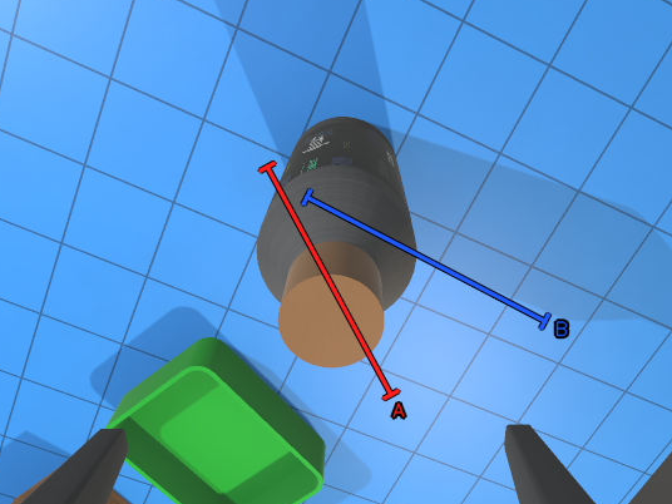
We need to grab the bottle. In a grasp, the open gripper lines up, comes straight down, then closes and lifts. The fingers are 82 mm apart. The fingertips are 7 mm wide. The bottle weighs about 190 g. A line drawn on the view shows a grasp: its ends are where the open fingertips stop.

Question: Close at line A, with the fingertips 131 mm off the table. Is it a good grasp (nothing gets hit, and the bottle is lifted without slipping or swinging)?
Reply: Yes
